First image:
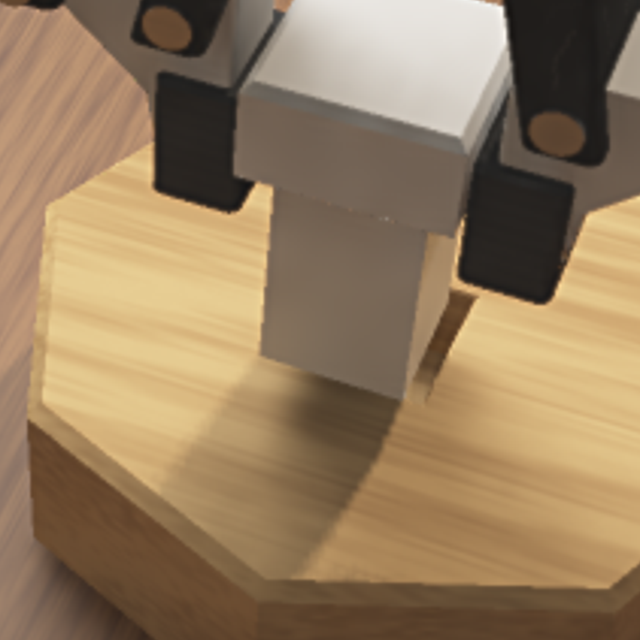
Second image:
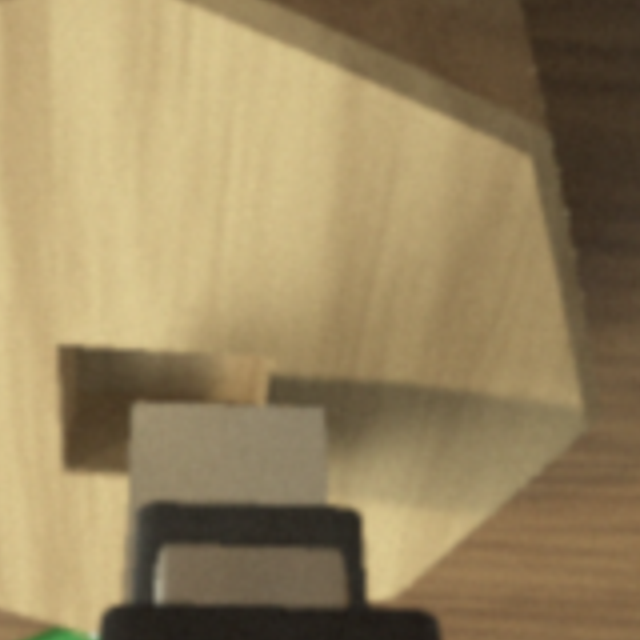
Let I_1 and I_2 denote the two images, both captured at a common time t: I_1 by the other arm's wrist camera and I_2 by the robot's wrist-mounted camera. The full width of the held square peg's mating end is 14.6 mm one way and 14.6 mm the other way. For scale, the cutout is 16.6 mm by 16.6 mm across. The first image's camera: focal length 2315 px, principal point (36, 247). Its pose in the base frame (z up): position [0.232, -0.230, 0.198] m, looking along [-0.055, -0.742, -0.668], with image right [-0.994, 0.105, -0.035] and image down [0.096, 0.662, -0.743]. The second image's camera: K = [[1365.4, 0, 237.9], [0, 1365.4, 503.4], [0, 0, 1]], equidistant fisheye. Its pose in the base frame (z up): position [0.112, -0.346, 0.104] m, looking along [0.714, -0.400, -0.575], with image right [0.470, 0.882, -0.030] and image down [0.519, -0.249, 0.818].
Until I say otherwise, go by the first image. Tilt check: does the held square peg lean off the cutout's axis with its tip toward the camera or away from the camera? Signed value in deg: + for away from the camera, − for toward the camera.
2
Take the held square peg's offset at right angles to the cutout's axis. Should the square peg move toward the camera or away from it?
away
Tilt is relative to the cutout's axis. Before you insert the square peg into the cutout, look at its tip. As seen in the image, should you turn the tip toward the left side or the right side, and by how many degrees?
The right side, 2 degrees
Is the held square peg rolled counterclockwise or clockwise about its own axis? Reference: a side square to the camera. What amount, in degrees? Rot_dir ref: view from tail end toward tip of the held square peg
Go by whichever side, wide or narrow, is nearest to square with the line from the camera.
clockwise, 14°
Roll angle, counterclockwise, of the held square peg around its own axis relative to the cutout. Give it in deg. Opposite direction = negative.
2
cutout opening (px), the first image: (370, 325)
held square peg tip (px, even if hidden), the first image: (354, 331)
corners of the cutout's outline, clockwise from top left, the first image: (323, 252), (476, 296), (422, 403), (263, 354)
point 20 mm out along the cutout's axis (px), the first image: (383, 174)
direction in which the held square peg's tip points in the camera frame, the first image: [0.01, 0.71, 0.70]
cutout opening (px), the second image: (162, 419)
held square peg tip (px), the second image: (225, 460)
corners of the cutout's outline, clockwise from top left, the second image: (59, 346), (272, 360), (254, 485), (65, 472)
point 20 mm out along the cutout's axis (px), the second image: (145, 630)
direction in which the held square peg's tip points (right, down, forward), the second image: [0.00, -0.80, 0.61]
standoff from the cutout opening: 3.8 mm
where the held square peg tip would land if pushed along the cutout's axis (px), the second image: (227, 424)
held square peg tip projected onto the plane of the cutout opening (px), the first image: (351, 358)
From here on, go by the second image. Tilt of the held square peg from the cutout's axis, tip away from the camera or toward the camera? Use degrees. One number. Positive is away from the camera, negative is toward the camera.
2
